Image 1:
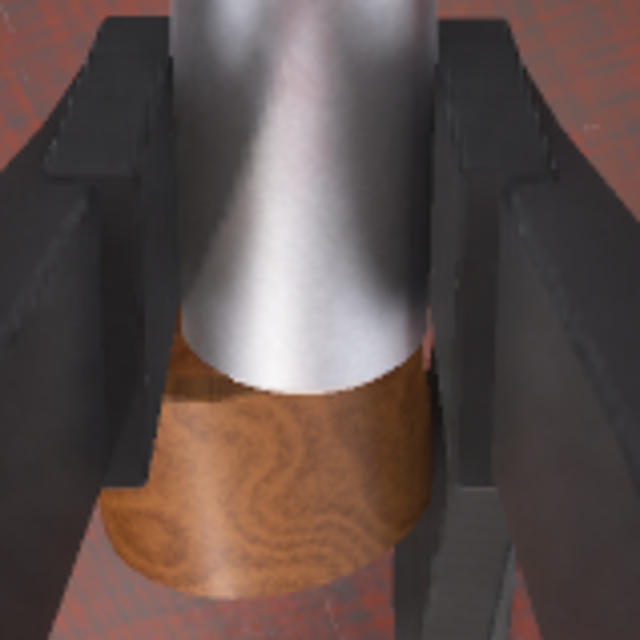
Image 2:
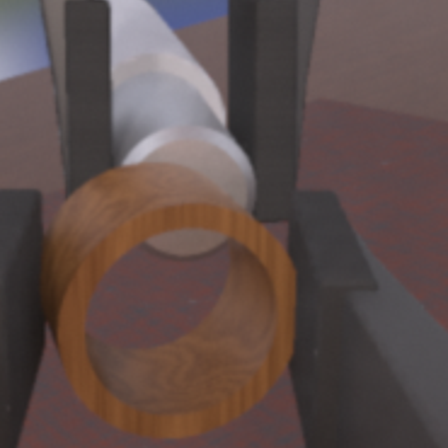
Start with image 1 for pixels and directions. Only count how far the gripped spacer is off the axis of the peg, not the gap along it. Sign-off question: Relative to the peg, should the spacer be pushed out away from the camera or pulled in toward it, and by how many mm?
In toward the camera, 10.1 mm
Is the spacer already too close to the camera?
No
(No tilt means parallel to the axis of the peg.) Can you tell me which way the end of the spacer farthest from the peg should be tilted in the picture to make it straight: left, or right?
Left
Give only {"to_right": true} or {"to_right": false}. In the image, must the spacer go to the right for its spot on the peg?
{"to_right": true}
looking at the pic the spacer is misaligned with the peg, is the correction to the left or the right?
to the right
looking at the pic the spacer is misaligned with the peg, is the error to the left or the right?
to the left
